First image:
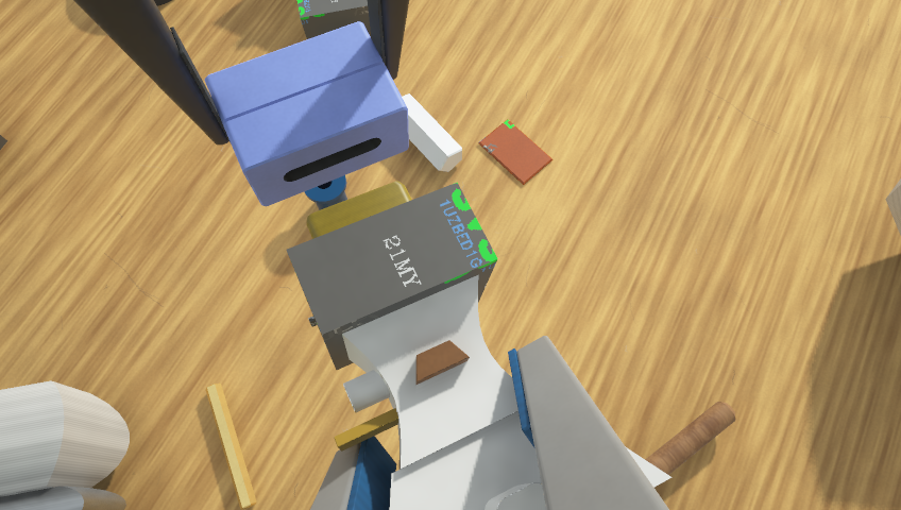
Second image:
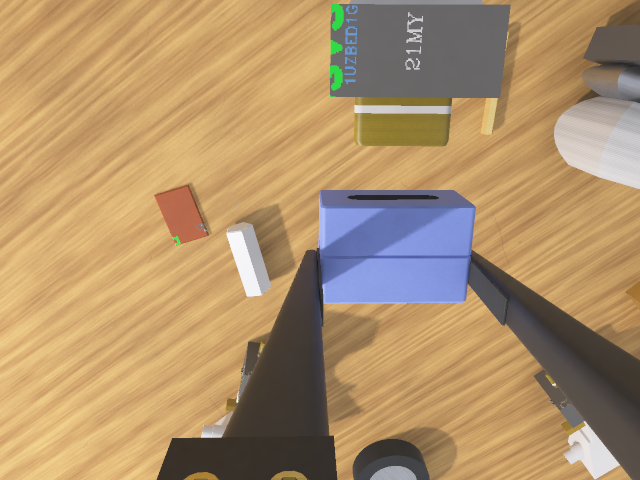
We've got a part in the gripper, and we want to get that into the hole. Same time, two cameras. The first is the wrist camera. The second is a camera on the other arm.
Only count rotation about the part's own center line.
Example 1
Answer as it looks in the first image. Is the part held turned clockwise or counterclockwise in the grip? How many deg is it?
Clockwise, 24 degrees

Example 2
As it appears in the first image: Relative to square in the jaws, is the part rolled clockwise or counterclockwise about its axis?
Clockwise
